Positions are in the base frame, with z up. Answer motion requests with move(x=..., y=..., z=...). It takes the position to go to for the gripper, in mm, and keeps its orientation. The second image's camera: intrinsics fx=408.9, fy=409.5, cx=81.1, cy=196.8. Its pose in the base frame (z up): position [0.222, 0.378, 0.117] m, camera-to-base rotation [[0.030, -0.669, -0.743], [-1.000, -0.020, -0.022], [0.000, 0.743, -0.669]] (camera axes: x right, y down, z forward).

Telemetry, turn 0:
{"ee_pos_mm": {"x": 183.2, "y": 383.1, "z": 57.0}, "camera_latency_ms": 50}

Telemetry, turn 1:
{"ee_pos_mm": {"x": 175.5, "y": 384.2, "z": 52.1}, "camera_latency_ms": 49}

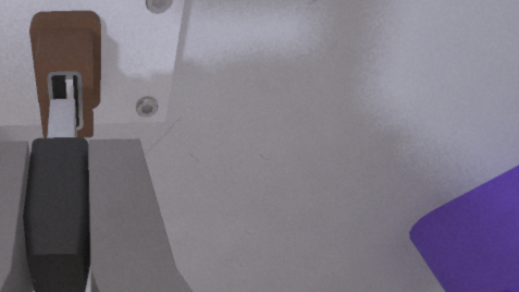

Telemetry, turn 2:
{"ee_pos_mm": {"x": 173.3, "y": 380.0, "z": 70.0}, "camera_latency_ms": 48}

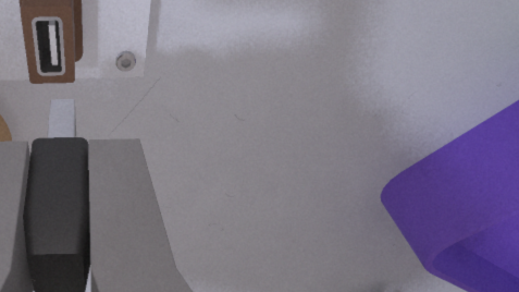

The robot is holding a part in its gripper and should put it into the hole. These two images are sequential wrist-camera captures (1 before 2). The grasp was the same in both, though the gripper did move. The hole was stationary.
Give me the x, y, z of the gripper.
{"x": 173.3, "y": 380.0, "z": 70.0}
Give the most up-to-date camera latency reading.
48 ms
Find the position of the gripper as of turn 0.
{"x": 183.2, "y": 383.1, "z": 57.0}
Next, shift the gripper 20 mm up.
move(x=173.3, y=380.0, z=90.0)
